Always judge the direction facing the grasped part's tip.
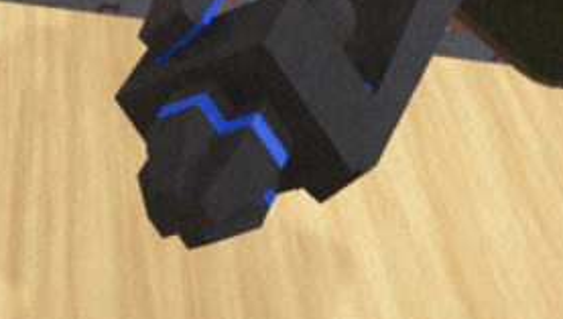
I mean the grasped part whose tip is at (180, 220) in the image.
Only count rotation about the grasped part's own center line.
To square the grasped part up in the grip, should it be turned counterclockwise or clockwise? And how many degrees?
16 deg counterclockwise
